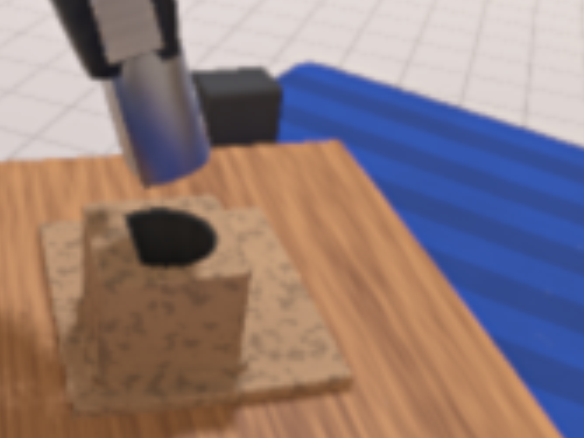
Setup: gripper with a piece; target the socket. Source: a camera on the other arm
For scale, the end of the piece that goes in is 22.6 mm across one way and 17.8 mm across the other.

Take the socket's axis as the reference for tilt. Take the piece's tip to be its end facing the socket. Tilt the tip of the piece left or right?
Left

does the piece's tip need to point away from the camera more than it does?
yes

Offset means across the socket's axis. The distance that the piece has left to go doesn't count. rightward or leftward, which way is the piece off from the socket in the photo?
leftward

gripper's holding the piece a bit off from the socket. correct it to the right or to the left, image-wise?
to the right
